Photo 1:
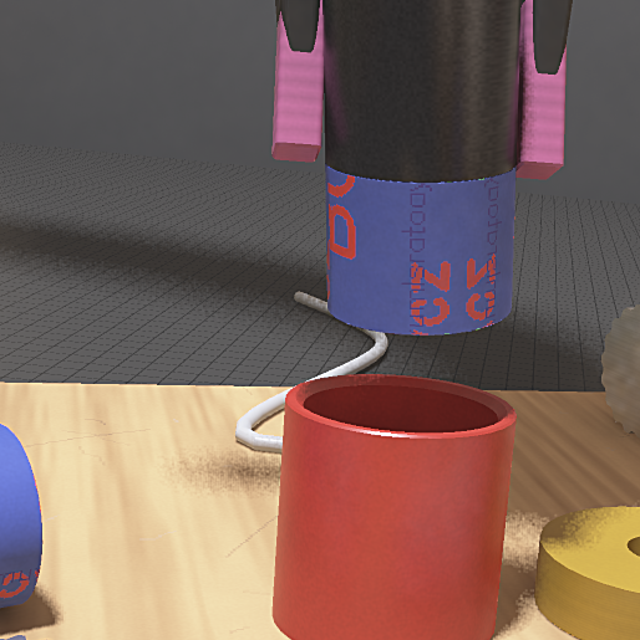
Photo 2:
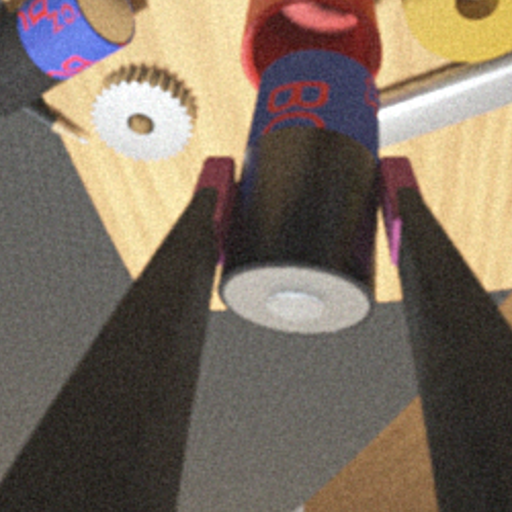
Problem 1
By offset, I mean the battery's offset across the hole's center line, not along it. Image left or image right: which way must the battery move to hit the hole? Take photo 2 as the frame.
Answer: Image left
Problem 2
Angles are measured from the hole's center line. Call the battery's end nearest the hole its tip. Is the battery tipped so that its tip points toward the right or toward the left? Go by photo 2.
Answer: Its tip points toward the right.
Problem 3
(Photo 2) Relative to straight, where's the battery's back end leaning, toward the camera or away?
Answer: It's leaning away from the camera.
